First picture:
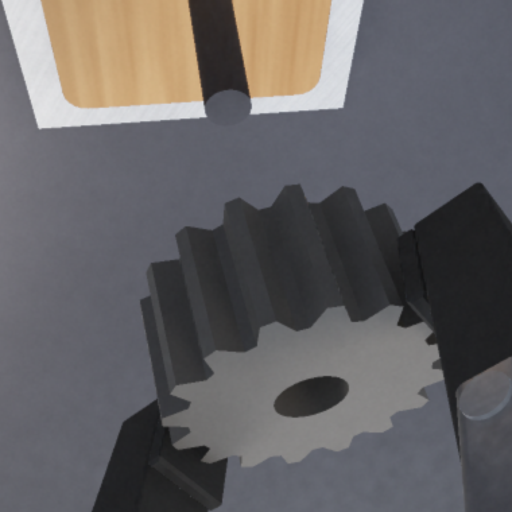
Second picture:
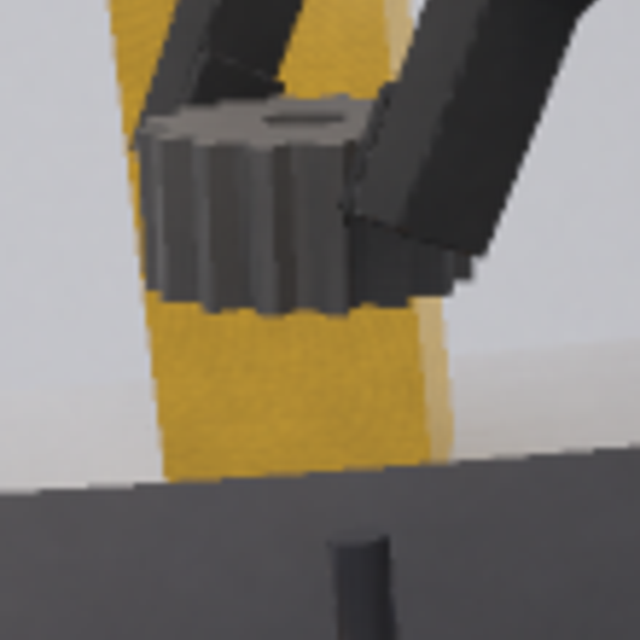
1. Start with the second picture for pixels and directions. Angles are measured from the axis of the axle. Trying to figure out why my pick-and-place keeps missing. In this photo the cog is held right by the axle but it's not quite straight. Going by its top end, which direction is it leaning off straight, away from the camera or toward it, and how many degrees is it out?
Toward the camera, 6°
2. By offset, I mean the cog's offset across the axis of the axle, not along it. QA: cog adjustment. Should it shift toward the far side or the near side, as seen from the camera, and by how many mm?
Far side, 2 mm
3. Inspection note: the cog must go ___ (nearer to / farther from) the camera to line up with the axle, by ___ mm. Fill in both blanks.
Farther from, 2 mm
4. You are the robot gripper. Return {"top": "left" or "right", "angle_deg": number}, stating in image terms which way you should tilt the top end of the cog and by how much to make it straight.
{"top": "left", "angle_deg": 4}
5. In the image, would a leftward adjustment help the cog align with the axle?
No
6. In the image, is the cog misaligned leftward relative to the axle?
Yes
